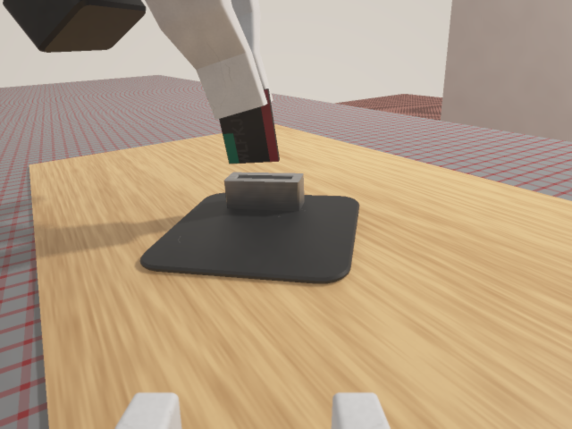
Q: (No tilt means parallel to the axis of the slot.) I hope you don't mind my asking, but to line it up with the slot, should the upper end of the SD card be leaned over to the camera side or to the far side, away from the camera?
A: Far side
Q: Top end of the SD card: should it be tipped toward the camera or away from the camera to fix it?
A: away
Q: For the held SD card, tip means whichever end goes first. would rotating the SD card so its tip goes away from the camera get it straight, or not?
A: no
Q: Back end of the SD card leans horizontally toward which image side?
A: Left
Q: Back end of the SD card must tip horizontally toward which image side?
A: Right
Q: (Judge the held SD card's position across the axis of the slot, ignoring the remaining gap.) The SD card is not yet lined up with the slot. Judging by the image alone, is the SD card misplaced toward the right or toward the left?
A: Toward the left
